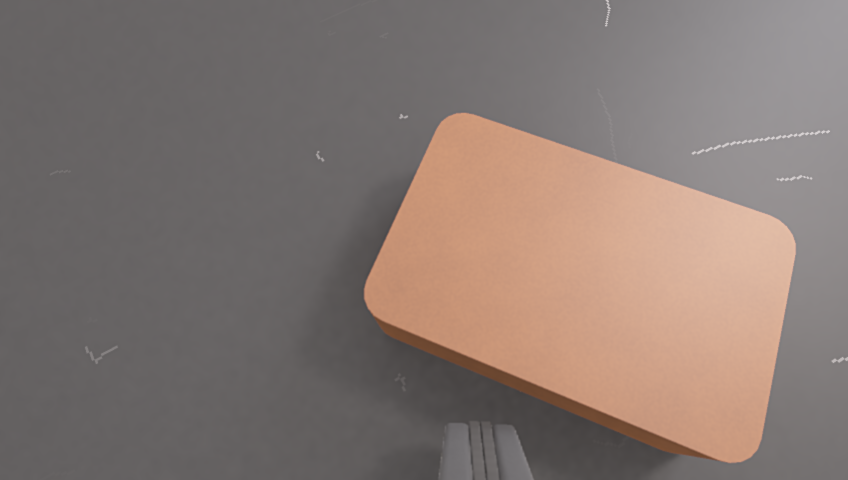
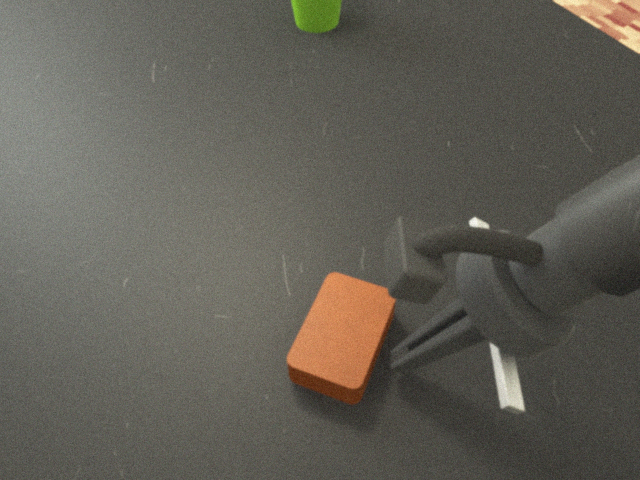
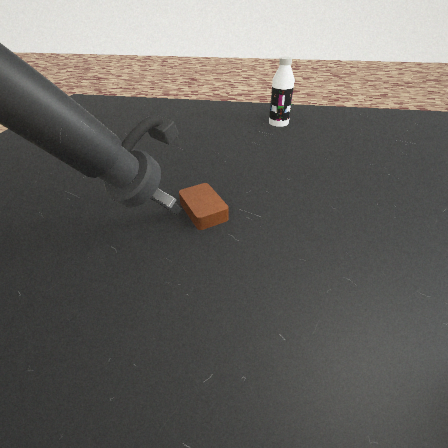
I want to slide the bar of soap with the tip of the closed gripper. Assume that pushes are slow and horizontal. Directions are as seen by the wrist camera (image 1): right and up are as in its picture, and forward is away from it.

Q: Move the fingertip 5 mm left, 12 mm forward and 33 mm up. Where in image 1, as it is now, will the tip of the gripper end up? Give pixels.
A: [452, 294]

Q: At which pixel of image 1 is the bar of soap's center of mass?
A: [567, 280]

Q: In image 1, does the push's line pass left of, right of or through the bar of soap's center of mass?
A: Left of it

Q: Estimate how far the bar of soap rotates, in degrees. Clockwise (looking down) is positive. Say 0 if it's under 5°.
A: 23
